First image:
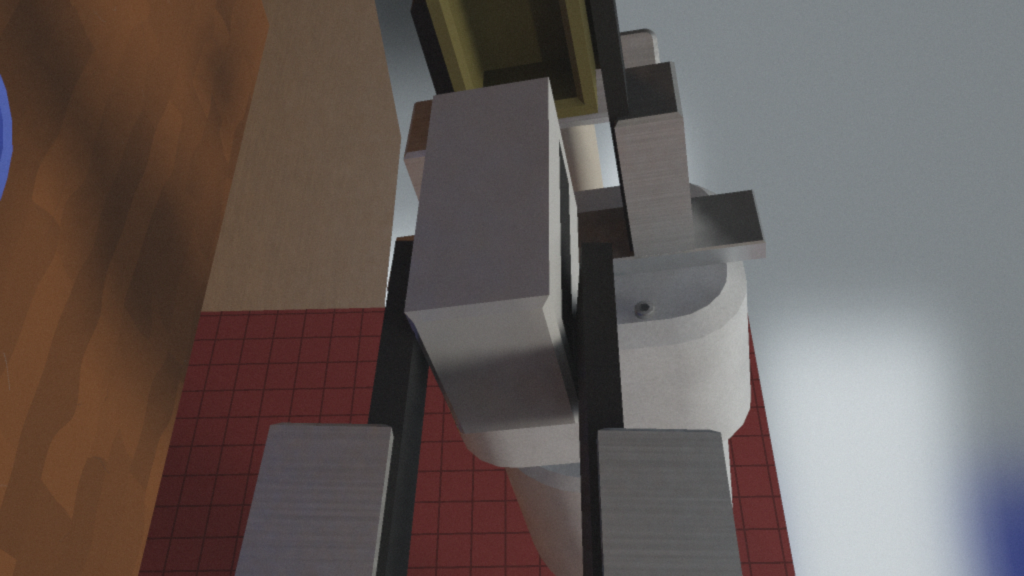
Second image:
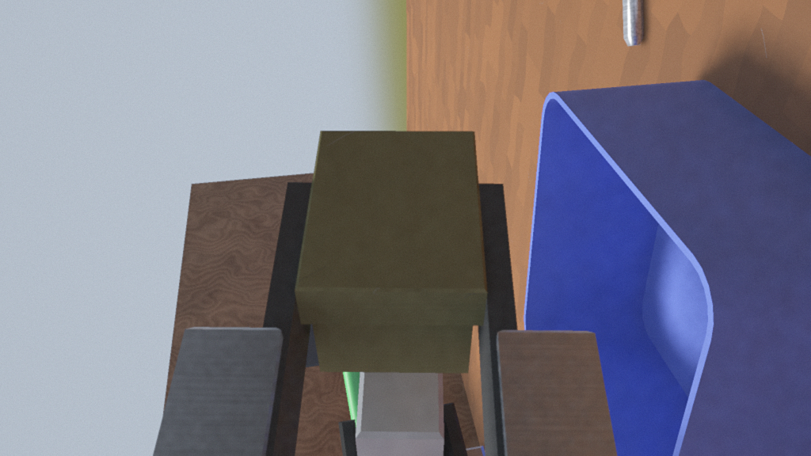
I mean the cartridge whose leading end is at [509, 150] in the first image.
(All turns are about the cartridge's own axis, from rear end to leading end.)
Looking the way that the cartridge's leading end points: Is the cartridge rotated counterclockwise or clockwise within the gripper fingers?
Counterclockwise
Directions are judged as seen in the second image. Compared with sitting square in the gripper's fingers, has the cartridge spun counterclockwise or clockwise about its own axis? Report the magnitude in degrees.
Clockwise, 12 degrees
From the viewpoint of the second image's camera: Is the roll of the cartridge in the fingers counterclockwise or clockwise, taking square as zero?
Clockwise
